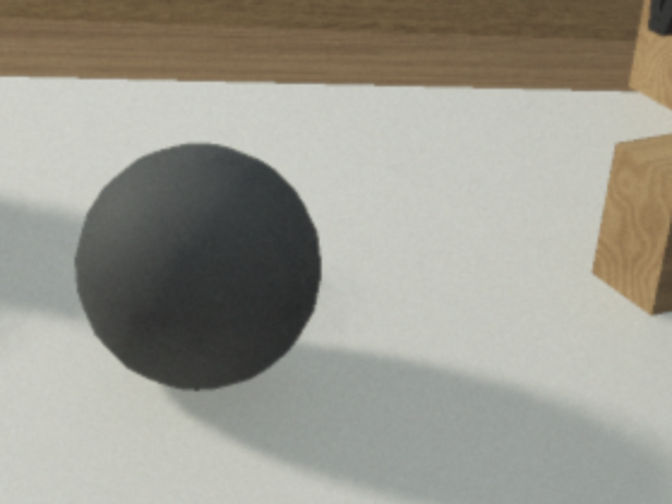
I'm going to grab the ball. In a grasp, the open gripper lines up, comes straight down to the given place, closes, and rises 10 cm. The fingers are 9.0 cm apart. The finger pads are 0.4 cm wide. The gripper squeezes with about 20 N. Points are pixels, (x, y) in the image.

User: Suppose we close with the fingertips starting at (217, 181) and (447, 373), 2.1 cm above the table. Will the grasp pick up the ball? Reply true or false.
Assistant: false
